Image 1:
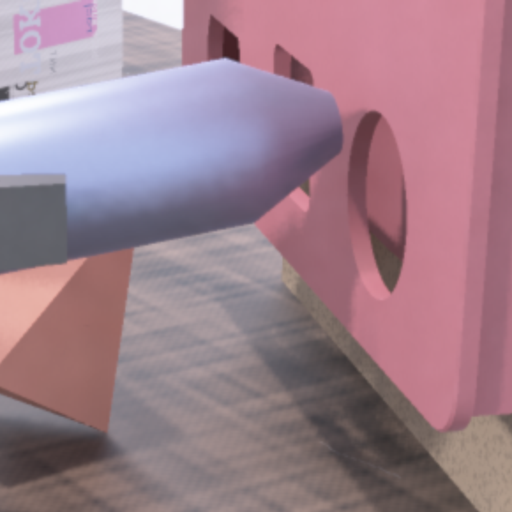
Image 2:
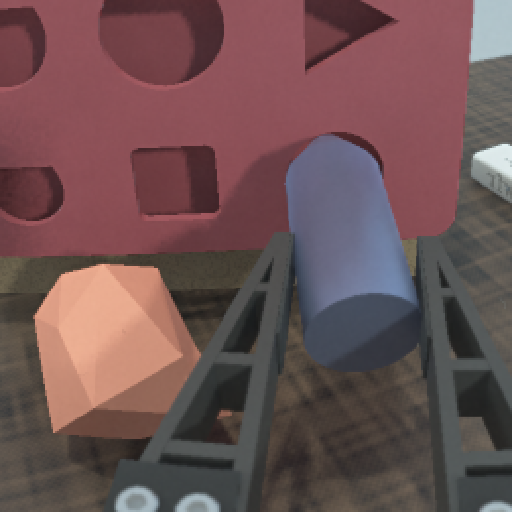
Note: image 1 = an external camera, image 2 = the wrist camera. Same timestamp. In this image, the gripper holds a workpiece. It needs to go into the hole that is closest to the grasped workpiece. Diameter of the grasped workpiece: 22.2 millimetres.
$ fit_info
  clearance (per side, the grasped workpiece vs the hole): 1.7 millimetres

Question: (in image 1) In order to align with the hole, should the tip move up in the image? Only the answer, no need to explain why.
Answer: No
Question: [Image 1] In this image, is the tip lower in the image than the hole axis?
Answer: No
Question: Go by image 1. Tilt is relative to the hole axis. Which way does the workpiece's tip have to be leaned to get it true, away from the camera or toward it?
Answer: Away
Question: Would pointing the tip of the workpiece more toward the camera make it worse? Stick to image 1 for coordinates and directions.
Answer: Yes
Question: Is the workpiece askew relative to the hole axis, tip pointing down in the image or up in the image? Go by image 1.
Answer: Up
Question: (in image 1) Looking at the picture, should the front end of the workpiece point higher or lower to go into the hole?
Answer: lower
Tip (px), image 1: (333, 122)
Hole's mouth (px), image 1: (375, 205)
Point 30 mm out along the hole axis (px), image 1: (160, 219)
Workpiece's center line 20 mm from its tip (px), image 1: (189, 151)
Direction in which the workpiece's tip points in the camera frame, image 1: [0.97, -0.21, 0.12]
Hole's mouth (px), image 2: (335, 176)
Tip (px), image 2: (326, 148)
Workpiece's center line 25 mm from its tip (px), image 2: (339, 214)
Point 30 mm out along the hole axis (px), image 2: (352, 241)
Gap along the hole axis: 6 mm
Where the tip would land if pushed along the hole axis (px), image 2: (323, 138)
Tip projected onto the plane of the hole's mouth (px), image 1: (373, 120)
